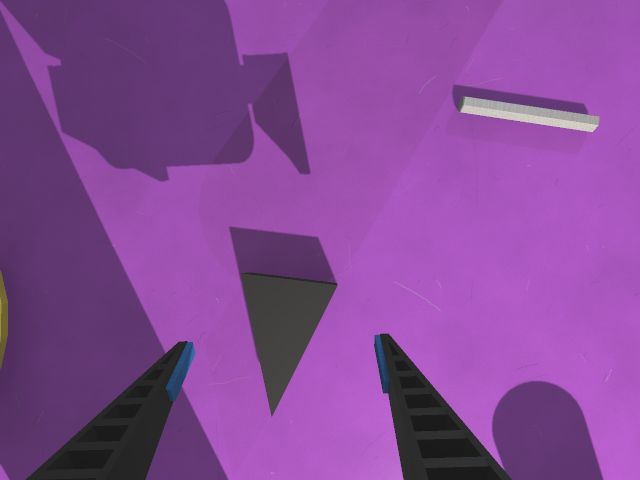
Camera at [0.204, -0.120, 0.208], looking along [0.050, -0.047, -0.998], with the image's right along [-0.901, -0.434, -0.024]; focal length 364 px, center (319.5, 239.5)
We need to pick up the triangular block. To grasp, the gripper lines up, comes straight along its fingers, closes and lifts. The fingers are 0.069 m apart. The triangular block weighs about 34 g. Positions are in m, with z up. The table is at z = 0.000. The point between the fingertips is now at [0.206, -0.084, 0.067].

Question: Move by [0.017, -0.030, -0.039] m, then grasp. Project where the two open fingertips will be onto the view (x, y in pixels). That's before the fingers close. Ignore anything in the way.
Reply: [220, 258] and [359, 252]

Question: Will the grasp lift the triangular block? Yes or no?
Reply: No

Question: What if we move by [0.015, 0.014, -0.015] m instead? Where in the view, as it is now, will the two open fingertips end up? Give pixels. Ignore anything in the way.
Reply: [162, 353] and [324, 347]

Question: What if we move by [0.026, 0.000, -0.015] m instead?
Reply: [153, 311] and [313, 305]
